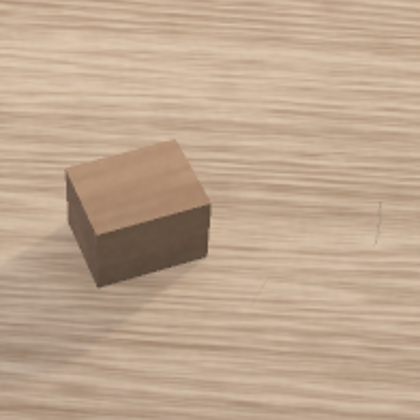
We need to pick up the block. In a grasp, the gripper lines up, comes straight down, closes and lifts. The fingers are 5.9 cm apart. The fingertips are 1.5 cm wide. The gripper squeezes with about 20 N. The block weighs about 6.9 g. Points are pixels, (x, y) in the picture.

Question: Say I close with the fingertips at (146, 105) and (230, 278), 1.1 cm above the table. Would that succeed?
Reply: Yes.
